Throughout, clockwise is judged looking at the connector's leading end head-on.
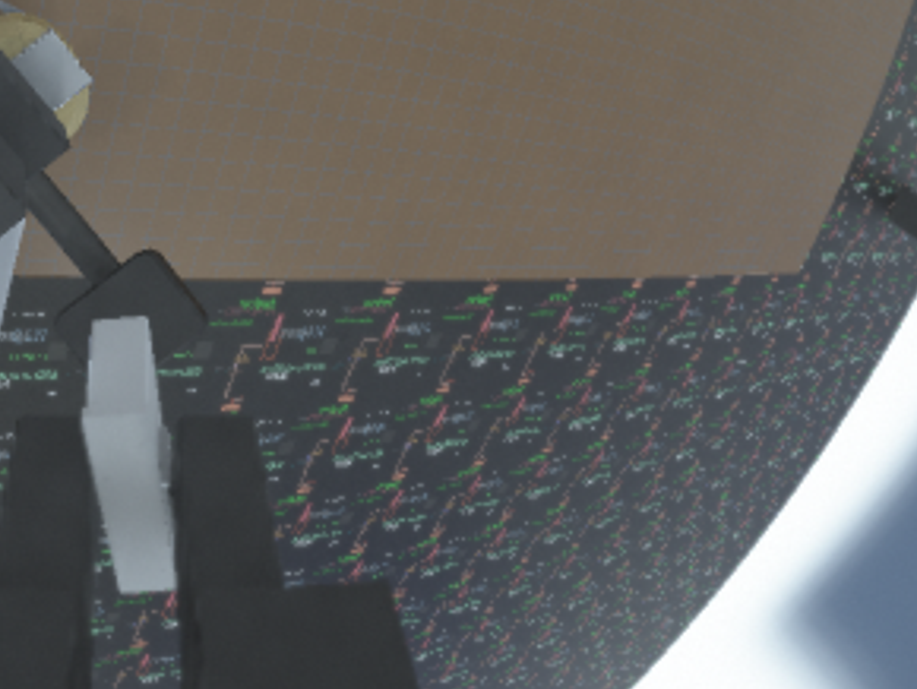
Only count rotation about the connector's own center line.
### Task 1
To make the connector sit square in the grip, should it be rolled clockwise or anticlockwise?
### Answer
Anticlockwise
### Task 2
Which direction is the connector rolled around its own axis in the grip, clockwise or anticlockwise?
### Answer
Clockwise
